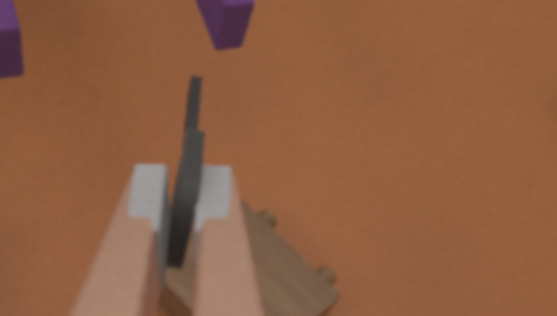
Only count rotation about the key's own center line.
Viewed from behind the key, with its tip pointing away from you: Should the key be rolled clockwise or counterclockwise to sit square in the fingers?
counterclockwise
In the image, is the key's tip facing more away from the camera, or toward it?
away
